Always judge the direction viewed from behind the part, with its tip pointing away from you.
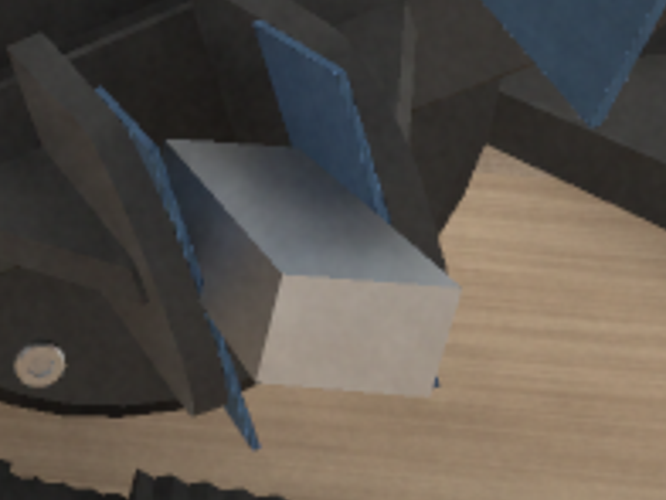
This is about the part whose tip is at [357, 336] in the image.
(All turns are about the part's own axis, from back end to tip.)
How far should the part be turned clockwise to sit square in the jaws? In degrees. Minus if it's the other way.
28
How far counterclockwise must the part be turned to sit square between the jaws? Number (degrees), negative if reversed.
-28
